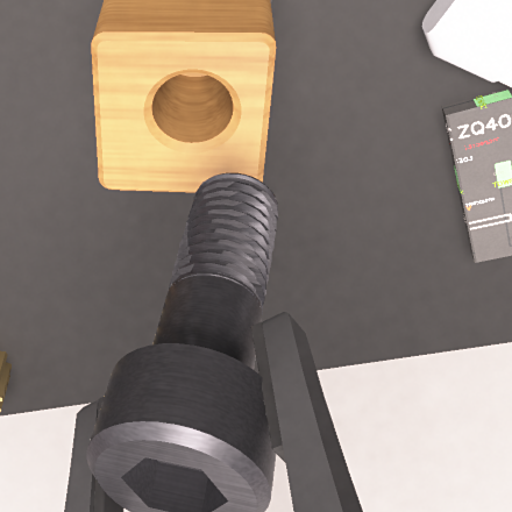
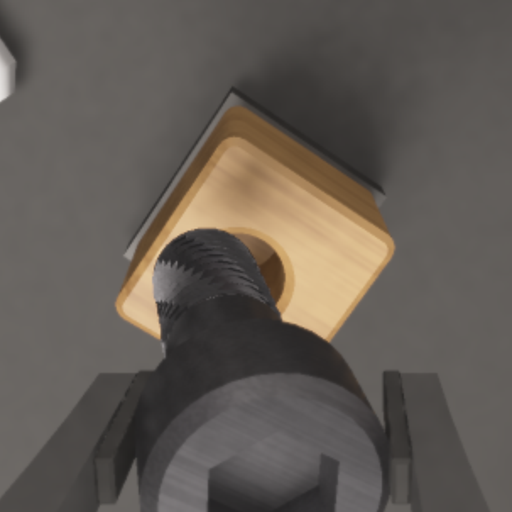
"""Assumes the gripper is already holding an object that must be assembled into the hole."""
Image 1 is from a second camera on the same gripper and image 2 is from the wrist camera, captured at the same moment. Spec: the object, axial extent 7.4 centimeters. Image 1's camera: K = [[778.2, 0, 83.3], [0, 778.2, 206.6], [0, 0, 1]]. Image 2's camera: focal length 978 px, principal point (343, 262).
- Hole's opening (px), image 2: (237, 281)
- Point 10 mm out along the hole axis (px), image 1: (190, 133)
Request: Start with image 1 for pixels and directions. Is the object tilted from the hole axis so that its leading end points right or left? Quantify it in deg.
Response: Right, 9°
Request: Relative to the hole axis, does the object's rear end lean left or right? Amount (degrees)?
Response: Left, 9°
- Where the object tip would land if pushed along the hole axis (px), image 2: (211, 230)
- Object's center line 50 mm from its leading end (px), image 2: (243, 403)
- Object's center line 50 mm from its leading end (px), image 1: (198, 375)
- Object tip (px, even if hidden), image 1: (236, 204)
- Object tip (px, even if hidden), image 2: (204, 275)
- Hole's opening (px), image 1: (192, 112)
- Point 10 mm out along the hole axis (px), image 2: (237, 297)
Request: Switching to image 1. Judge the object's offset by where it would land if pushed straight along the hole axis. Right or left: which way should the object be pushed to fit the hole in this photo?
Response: It should be pushed to the left.
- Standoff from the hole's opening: 29.5 mm
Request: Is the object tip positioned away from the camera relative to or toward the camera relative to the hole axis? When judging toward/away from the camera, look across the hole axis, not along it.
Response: Away
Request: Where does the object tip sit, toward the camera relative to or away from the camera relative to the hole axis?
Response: Away
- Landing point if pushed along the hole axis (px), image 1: (234, 135)
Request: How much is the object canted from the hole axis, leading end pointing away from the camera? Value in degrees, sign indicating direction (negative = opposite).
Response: -3
